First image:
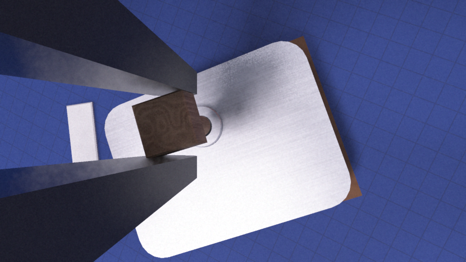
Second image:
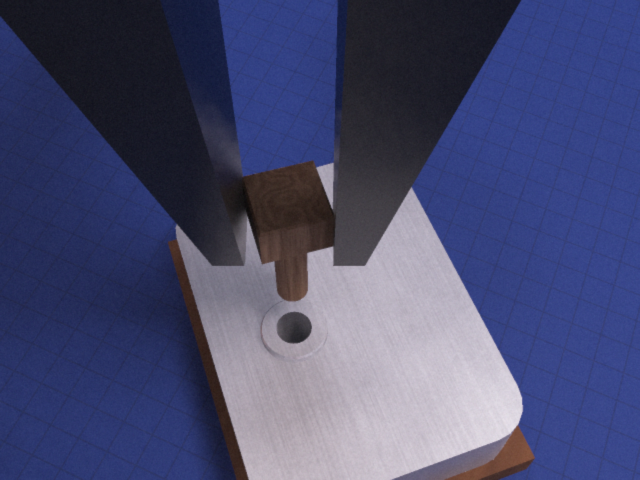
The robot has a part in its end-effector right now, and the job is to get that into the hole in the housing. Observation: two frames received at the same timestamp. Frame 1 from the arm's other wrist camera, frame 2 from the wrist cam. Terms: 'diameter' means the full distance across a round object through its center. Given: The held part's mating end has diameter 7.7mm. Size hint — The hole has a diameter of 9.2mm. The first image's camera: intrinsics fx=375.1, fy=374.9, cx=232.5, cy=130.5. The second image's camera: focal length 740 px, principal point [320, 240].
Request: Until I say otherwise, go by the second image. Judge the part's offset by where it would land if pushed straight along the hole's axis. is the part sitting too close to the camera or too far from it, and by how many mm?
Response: too far from the camera, 3.8 mm
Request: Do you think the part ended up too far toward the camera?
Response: No
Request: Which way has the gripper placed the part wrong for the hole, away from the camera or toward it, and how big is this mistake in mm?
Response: Away from the camera, 3.8 mm.
